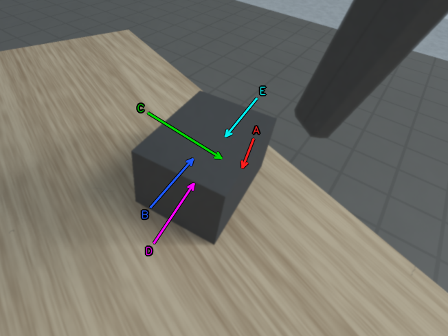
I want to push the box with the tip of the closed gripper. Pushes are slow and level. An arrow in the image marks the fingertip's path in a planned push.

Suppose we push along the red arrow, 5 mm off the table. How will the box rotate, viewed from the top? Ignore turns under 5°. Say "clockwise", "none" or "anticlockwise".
clockwise
